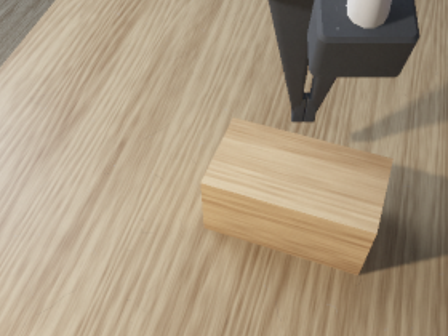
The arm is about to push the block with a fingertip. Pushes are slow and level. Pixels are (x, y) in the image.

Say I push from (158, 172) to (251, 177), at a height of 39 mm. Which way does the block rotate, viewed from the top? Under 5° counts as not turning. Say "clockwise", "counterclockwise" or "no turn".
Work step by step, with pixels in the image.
In the image, it goes mostly right.
The center of mass is at (294, 194). Projected to the push's height, it's at (297, 178).
The push's line passes through the center of mass.
Pushing right, through the center of mass, slides it with almost no turn.
Answer: no turn
